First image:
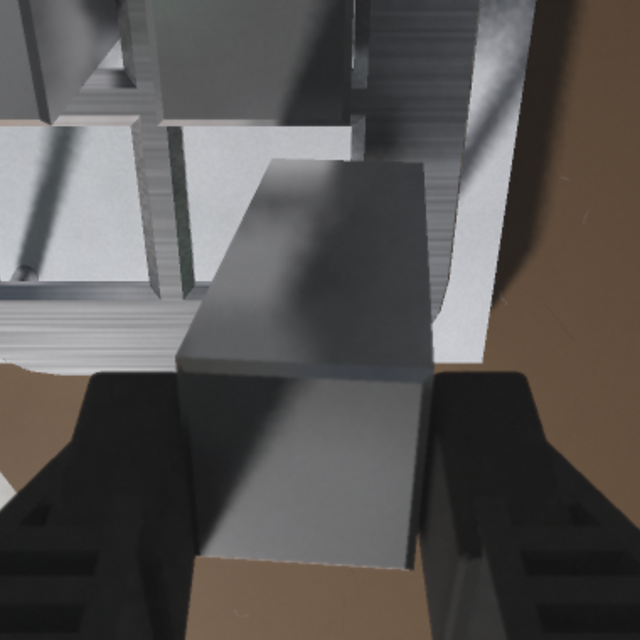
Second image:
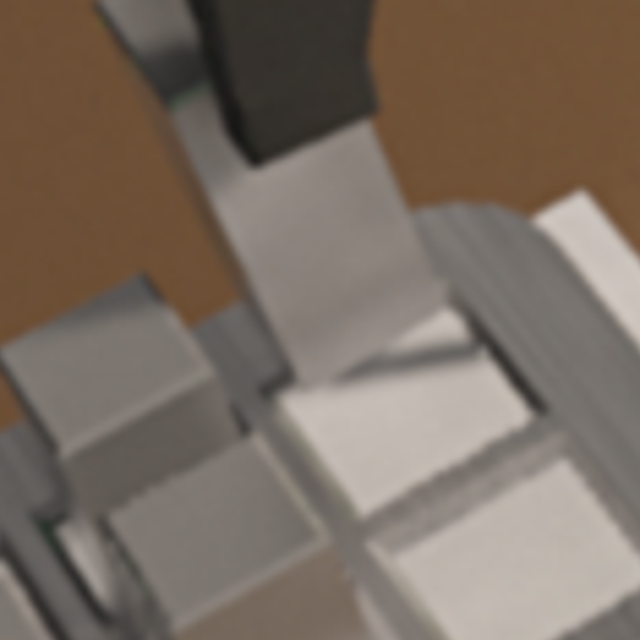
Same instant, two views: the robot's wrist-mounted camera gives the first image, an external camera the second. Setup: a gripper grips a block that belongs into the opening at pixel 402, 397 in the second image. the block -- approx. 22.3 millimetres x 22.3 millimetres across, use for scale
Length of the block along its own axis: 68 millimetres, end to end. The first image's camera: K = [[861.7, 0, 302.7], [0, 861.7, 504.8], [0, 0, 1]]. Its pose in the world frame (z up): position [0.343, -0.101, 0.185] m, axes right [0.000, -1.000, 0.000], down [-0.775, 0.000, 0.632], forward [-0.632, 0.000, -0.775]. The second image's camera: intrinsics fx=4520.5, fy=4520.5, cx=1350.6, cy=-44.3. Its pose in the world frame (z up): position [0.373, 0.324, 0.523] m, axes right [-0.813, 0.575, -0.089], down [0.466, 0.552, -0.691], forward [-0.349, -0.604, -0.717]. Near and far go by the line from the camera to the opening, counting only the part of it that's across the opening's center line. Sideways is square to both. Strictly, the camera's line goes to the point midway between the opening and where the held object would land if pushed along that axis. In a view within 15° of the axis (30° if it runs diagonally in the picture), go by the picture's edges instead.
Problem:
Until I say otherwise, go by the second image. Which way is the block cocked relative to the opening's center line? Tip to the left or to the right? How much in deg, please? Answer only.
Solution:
2° right
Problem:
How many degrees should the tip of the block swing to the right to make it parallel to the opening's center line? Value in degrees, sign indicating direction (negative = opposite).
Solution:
-2
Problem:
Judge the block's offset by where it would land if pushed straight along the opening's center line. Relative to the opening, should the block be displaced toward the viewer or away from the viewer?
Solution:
Toward the viewer
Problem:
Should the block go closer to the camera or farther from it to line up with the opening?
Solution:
Closer
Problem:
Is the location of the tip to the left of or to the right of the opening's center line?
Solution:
Left
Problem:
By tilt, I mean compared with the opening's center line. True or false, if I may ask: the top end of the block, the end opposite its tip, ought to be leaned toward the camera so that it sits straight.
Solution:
False
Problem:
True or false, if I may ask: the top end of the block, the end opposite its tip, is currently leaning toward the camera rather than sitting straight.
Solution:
True
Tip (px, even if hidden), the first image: (345, 233)
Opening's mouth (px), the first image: (268, 214)
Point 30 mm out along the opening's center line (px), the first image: (261, 295)
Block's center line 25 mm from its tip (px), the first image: (334, 296)
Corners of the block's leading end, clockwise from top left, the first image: (279, 163), (416, 167), (406, 298), (280, 293)
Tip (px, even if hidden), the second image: (341, 301)
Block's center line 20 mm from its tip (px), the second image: (304, 220)
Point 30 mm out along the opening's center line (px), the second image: (348, 257)
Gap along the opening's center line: 0.010 m
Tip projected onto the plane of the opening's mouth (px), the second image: (359, 346)
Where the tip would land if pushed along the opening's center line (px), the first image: (342, 210)
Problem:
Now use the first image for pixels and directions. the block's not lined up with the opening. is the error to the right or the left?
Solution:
to the right
